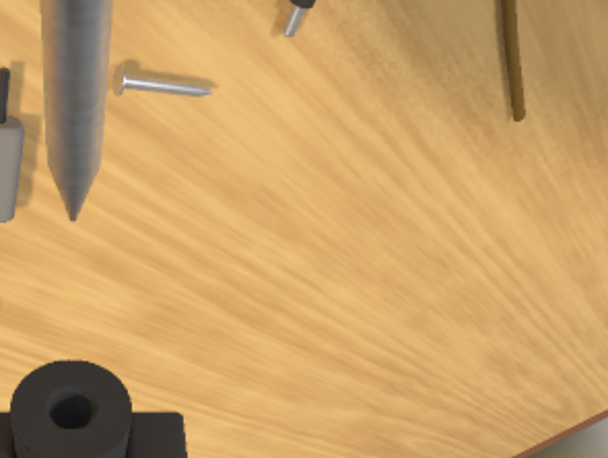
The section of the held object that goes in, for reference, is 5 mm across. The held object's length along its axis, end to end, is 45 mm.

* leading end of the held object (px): (73, 218)
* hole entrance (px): (71, 408)
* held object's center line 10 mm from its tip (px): (74, 133)
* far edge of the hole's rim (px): (71, 389)
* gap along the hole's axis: 2.8 cm
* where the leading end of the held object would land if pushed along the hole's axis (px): (72, 385)
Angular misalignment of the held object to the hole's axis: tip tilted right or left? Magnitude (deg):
0 degrees
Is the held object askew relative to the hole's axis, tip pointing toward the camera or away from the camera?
away
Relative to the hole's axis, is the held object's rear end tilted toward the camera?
yes
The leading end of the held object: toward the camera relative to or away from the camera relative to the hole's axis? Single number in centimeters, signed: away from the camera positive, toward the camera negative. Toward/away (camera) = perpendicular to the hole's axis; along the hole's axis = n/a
0.4
